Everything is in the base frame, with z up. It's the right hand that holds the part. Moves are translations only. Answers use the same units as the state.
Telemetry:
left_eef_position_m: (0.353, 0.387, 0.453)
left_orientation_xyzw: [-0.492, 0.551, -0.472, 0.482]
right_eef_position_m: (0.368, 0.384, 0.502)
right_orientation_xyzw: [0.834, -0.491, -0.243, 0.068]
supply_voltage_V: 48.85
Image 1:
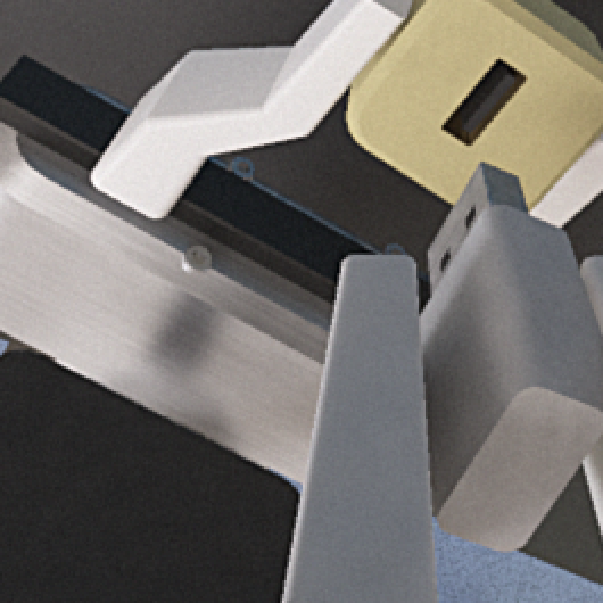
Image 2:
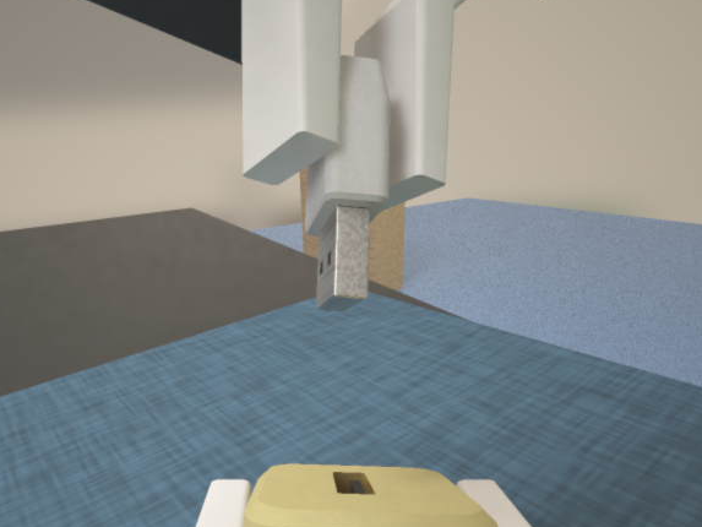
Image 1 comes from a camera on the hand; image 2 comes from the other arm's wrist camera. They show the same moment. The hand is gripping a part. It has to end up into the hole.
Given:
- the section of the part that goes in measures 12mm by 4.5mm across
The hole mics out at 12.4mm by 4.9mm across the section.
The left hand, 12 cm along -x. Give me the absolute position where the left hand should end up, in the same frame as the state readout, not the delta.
(0.233, 0.387, 0.453)
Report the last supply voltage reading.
48.85 V
